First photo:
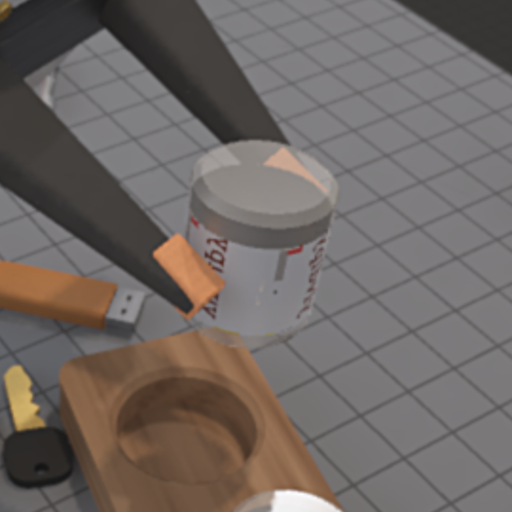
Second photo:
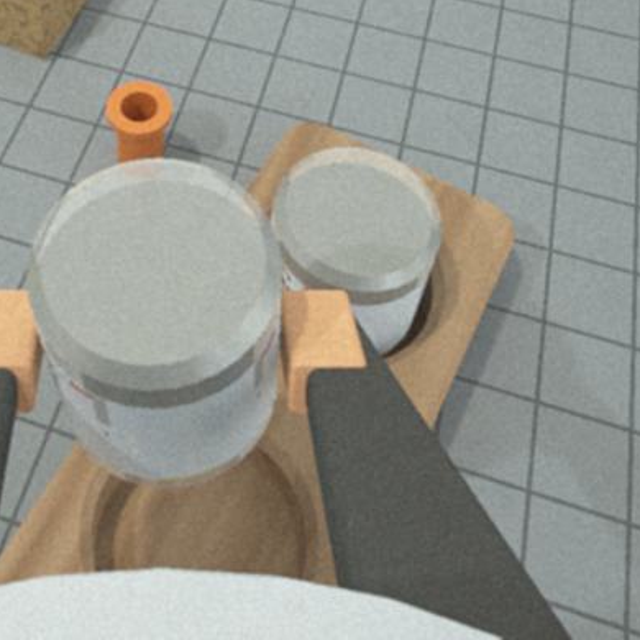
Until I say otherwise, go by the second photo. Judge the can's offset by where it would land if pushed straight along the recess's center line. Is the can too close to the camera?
No.

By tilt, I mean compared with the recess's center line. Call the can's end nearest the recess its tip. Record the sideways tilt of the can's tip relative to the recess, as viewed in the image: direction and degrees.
Right, 4°

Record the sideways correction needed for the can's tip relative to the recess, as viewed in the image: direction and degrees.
Left, 4°

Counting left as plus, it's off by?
5.7 mm
